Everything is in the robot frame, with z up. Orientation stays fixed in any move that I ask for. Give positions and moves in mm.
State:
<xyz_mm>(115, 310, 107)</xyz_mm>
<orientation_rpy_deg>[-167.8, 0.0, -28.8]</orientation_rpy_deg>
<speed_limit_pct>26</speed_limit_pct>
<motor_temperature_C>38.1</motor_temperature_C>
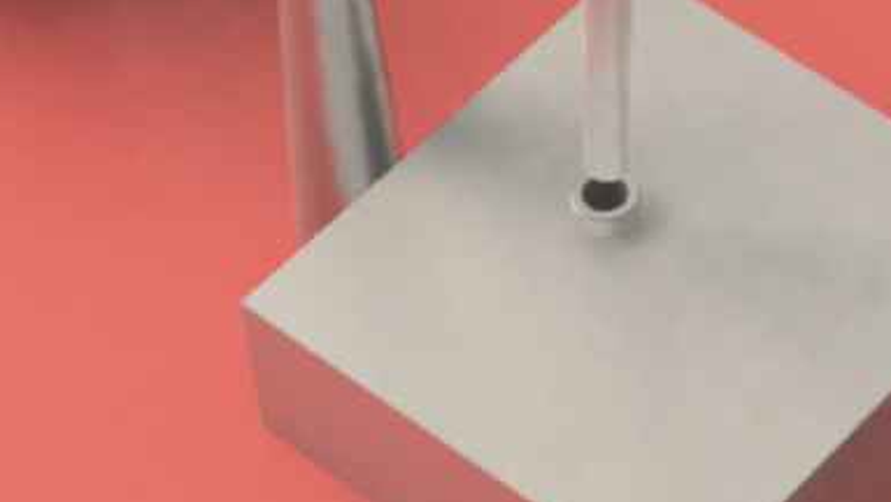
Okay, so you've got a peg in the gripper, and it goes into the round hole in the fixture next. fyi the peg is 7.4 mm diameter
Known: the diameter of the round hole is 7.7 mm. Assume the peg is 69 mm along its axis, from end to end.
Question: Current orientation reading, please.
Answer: [-167.8, 0.0, -28.8]

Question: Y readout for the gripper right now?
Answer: 310

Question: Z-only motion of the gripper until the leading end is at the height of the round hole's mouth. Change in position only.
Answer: (0, 0, -12)

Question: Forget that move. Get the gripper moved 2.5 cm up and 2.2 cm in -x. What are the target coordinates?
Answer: (93, 310, 132)
